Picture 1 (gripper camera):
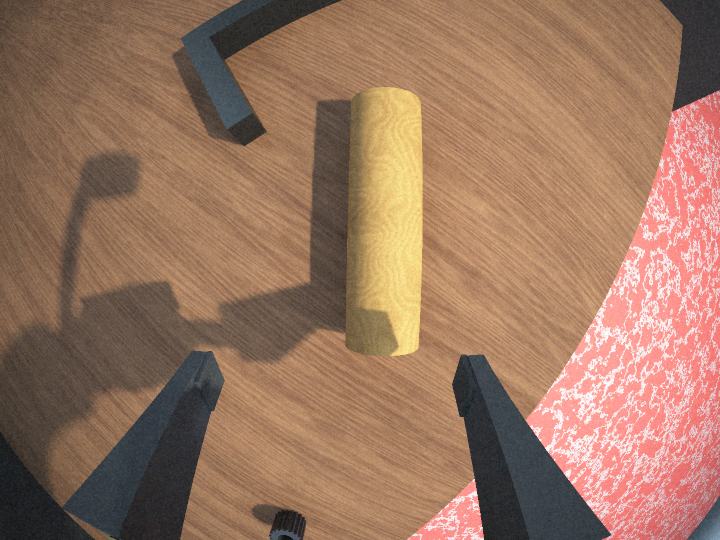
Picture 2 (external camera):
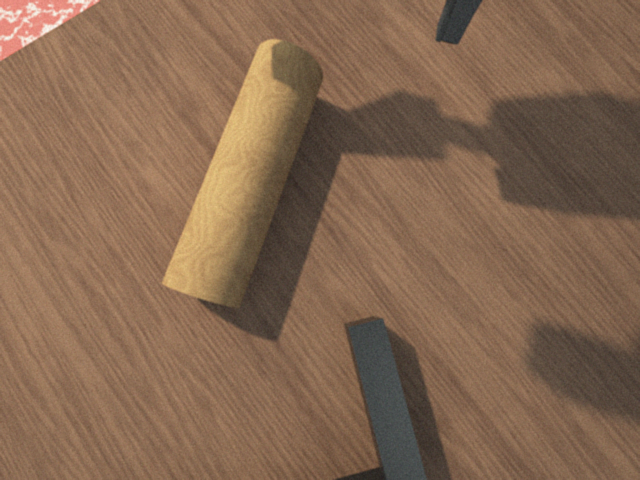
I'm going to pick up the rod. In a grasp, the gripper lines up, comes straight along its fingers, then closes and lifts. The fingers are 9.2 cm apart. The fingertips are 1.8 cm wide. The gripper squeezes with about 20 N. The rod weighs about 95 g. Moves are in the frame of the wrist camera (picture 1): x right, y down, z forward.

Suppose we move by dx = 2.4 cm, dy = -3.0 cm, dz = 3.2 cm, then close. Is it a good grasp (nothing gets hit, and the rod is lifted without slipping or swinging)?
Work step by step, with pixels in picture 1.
Open fingertips: [291, 287] and [485, 286]
Their height above the table: 4.0 cm
Way in: clear.
The fingers overlap it by 0.4 cm from their tips.
They meet a corner or a slope.
That's too steep for friction to hold.
Answer: No
